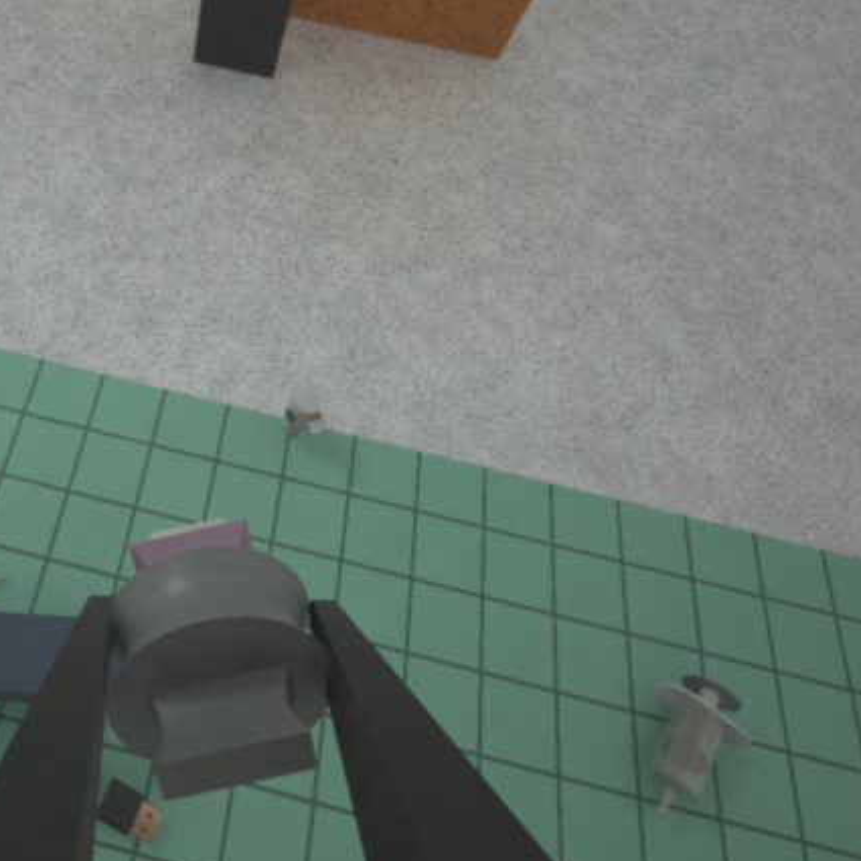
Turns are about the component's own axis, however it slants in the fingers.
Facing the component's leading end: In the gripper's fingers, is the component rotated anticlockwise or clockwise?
clockwise
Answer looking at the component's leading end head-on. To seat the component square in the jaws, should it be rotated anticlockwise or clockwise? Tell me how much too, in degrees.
12° anticlockwise
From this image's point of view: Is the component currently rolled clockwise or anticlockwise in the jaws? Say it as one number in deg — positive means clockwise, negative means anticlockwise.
-12
